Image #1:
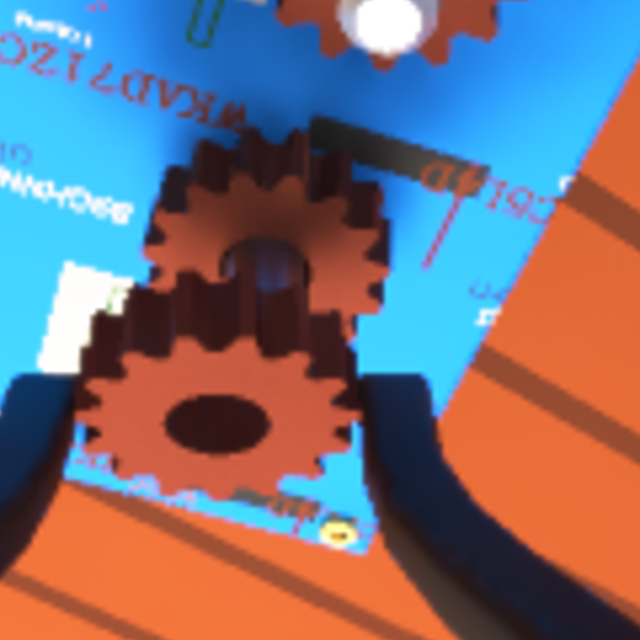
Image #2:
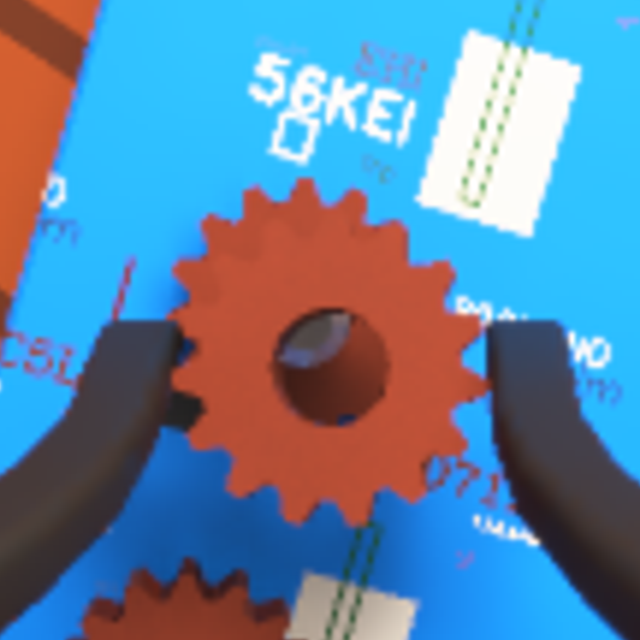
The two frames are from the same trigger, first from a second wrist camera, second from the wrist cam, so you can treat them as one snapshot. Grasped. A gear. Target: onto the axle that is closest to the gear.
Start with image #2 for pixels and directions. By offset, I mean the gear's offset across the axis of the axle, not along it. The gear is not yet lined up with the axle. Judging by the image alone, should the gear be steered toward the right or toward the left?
Toward the left
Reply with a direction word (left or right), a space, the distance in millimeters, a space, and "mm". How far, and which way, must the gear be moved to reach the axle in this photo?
left 3 mm
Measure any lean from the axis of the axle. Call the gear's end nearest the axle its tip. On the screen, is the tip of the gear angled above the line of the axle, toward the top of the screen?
No
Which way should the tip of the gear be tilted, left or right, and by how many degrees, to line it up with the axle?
Left, 6 degrees
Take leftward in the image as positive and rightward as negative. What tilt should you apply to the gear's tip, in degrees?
6°
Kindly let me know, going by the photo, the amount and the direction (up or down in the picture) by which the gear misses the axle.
Down, 4 mm
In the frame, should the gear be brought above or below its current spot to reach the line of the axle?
Above
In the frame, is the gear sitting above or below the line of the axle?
Below
